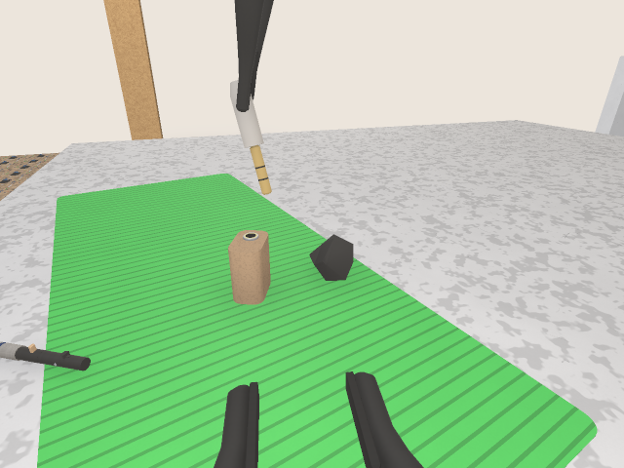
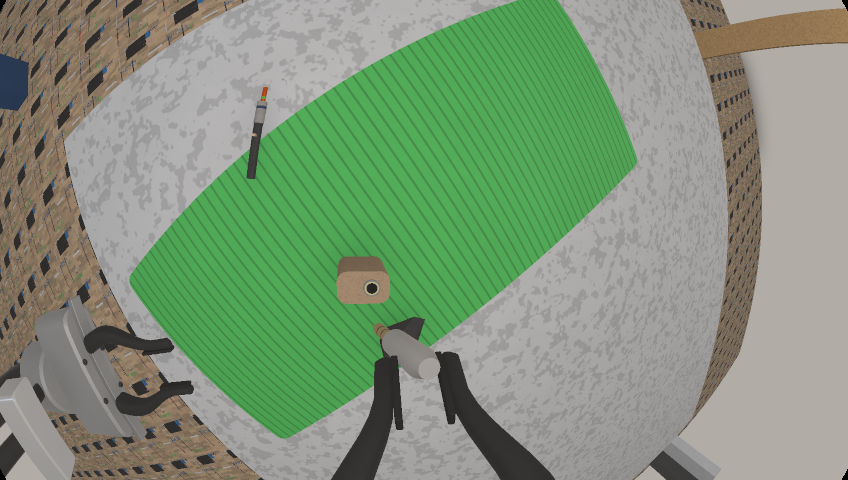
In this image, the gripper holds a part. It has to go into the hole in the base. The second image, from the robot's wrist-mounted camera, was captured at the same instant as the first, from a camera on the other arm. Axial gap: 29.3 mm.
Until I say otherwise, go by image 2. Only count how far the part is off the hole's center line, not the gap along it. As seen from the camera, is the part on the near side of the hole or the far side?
far

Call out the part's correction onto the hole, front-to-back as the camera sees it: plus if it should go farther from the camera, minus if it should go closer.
-12.3 mm

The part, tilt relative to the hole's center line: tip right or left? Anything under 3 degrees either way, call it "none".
Left

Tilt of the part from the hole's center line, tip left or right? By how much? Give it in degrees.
Left, 11 degrees

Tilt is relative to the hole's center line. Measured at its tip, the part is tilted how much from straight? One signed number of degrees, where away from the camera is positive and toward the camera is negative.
+13°

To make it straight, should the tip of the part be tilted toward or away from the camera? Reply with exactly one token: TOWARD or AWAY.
TOWARD

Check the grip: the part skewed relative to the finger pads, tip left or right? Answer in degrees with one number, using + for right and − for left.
-18
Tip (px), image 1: [267, 193]
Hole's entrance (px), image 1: [250, 235]
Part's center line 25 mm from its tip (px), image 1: [256, 154]
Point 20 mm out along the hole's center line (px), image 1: [248, 207]
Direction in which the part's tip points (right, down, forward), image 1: [0.23, 0.94, 0.25]
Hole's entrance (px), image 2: [371, 288]
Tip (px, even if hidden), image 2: [378, 328]
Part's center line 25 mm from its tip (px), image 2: [391, 339]
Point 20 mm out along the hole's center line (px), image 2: [375, 300]
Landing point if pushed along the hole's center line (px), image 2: [373, 307]
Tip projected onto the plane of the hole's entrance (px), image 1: [269, 236]

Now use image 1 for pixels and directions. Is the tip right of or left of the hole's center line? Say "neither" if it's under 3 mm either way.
Right
